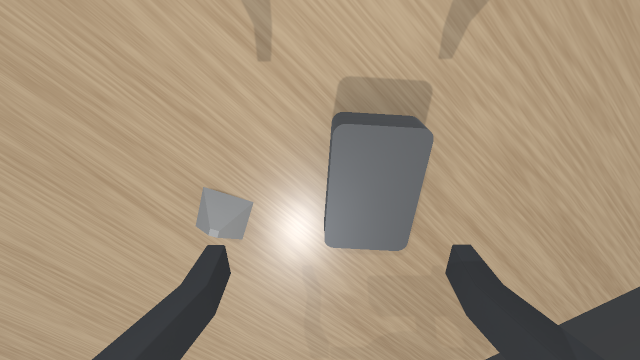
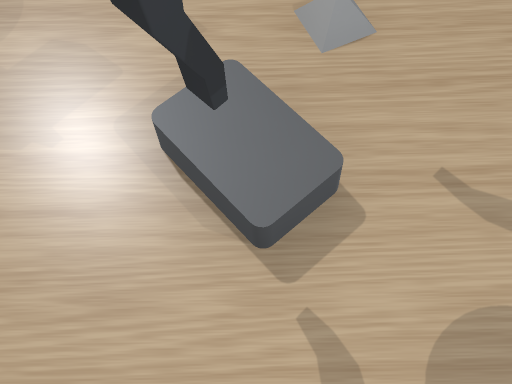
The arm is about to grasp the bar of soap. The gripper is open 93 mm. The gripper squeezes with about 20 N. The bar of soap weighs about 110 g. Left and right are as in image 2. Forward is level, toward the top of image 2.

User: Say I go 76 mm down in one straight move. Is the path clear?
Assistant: No.
